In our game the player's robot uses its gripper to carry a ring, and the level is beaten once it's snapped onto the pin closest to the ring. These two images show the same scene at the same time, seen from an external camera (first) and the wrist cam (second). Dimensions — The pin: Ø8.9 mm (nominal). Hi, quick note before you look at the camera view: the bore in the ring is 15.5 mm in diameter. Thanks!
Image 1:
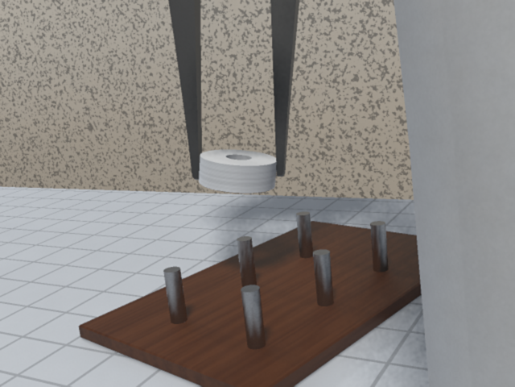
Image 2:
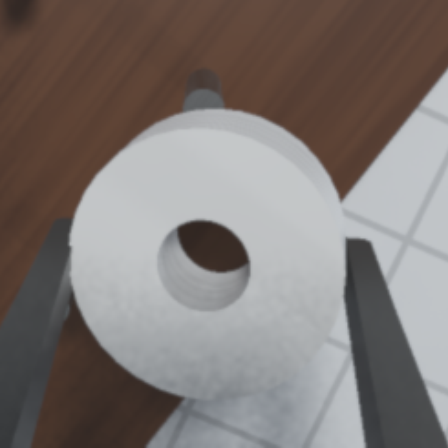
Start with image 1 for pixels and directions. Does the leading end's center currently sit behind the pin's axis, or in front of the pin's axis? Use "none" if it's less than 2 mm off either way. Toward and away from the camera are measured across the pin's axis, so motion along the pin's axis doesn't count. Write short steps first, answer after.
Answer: Leading end at (237, 183), pin at (244, 238)
Gap along the axis ≈ 29.4 mm
Pushed straight on, it lands at (242, 230)
Its miss has a component of 8.2 px away from the viewer
Scale that way ≈ 0.49 px/mm
Offset = 8.2 / 0.49 = 16.7 mm
=> Behind

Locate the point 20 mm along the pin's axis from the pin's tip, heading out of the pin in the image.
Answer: (240, 205)

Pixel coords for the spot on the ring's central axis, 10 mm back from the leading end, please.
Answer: (238, 167)

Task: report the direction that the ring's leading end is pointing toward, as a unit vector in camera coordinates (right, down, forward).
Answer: [-0.07, 0.97, 0.25]

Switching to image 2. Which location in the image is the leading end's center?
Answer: (218, 231)

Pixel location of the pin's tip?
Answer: (203, 109)

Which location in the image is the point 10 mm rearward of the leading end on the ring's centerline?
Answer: (209, 252)

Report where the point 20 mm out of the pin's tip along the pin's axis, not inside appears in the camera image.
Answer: (203, 130)

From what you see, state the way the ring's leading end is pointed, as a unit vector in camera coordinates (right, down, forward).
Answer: [0.16, -0.08, 0.98]

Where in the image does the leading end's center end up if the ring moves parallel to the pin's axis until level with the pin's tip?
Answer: (216, 184)

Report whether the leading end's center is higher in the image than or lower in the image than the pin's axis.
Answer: Lower
